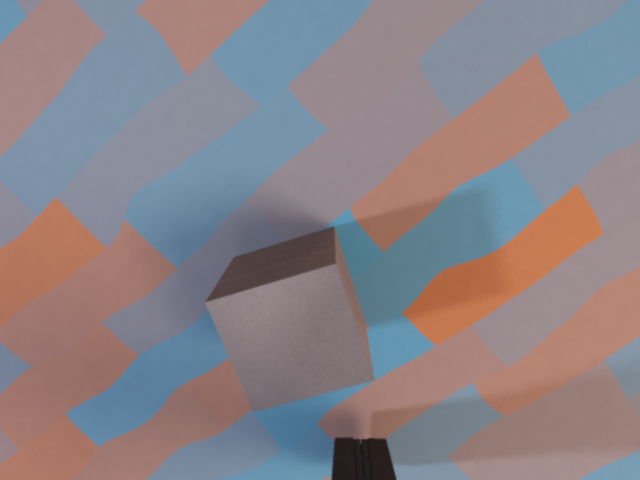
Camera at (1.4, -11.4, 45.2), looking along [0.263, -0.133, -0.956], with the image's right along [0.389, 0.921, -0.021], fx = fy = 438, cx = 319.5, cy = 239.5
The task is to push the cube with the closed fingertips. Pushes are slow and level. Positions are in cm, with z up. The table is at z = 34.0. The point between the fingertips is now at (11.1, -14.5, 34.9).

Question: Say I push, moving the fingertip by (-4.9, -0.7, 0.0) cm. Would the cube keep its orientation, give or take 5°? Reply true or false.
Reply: false
